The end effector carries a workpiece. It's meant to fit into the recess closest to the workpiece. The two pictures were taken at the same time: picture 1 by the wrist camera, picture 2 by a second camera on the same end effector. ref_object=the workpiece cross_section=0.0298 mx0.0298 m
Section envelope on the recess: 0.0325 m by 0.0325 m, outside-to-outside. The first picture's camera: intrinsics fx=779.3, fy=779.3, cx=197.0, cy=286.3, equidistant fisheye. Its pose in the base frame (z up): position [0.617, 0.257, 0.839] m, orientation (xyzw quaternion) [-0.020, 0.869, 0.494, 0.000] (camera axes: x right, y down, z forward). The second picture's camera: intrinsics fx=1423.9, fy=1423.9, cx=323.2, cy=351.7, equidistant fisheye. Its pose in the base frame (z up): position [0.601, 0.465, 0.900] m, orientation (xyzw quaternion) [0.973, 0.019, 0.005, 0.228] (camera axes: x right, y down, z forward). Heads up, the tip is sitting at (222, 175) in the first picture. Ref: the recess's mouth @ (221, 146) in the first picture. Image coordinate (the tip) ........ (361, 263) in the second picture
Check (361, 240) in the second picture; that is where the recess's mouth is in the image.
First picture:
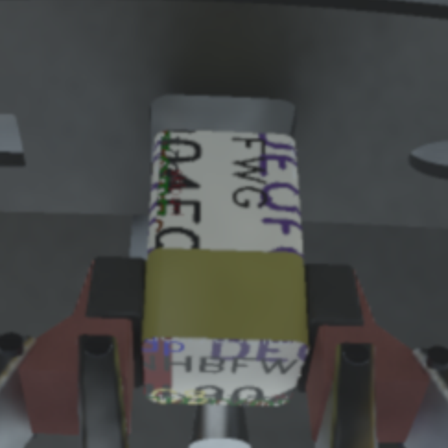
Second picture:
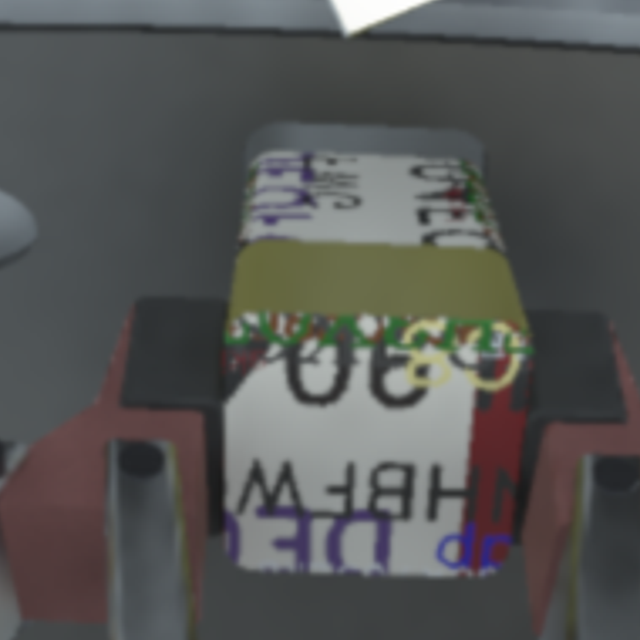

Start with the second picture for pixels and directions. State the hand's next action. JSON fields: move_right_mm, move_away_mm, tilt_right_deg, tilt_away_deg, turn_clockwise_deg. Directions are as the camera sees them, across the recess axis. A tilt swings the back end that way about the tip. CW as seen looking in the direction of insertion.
{"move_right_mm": 0.2, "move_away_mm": 0.3, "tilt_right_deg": 0, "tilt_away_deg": 0, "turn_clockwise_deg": 0}
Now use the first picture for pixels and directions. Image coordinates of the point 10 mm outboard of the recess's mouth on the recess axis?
(220, 180)
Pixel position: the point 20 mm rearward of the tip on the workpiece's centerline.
(222, 250)
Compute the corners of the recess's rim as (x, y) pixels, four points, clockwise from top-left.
(149, 94), (300, 100), (282, 192), (151, 187)
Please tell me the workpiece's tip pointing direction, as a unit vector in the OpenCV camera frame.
[0.02, -0.86, 0.51]
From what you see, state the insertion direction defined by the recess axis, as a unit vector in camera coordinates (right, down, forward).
[0.02, -0.86, 0.51]
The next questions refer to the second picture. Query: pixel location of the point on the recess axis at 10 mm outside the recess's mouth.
(363, 269)
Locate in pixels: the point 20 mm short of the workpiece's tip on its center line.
(365, 329)
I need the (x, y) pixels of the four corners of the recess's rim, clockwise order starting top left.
(244, 121), (490, 131), (470, 351), (240, 344)
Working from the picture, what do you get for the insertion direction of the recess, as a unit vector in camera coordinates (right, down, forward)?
[0.00, -0.44, 0.90]
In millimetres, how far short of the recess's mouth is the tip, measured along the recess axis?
8.5 mm
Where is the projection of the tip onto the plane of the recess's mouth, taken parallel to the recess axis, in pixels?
(359, 238)
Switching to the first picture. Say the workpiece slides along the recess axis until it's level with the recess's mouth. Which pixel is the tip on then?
(222, 147)
